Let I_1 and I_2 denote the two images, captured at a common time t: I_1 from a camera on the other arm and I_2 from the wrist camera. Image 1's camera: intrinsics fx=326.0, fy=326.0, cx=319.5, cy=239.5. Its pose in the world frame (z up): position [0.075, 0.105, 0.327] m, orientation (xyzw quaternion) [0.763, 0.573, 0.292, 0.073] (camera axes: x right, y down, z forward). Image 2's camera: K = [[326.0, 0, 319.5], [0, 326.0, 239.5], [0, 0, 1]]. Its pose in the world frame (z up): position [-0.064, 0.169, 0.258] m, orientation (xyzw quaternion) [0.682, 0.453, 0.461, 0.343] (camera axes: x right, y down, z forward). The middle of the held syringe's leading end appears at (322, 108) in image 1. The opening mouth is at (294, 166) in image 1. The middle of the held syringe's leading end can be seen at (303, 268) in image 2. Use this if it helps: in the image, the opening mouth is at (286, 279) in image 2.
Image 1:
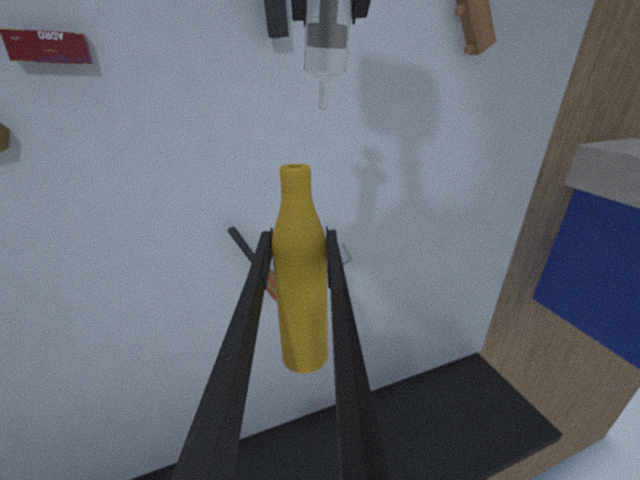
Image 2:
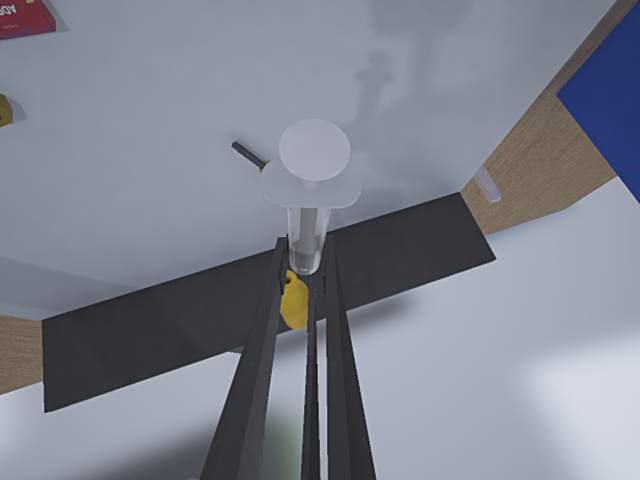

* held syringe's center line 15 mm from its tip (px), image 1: (325, 61)
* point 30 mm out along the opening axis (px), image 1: (290, 79)
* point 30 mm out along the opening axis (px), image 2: (280, 260)
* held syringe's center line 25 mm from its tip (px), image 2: (305, 251)
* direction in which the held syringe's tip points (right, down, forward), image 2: [-0.07, 0.38, 0.92]
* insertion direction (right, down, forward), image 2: [0.01, 0.42, 0.91]
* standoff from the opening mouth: 20.3 mm
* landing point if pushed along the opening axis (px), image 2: (305, 280)
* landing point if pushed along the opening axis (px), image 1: (323, 165)
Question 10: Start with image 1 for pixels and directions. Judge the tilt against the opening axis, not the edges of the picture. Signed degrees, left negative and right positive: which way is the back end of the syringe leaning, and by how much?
+5°
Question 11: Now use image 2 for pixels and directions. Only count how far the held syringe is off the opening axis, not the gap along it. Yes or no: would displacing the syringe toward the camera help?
No
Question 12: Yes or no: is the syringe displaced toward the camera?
Yes
